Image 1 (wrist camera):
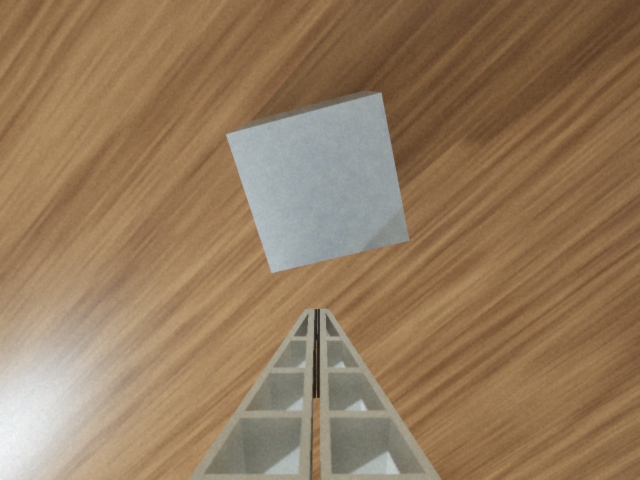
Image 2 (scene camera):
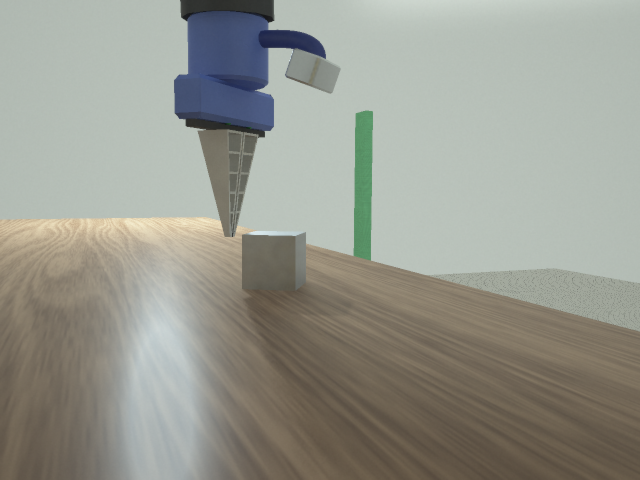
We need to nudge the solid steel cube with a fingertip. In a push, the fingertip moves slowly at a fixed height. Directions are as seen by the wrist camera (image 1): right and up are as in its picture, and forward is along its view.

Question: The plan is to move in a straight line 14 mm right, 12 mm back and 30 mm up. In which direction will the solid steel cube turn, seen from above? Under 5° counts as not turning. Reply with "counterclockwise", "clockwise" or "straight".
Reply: counterclockwise

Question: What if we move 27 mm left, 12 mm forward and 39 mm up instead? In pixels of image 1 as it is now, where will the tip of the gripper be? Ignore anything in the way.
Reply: (245, 204)

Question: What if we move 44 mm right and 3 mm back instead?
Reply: (447, 317)

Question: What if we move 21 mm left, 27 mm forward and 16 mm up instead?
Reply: (266, 263)

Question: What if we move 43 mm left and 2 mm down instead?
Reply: (191, 320)

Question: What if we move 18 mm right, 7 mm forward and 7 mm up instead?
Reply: (366, 292)
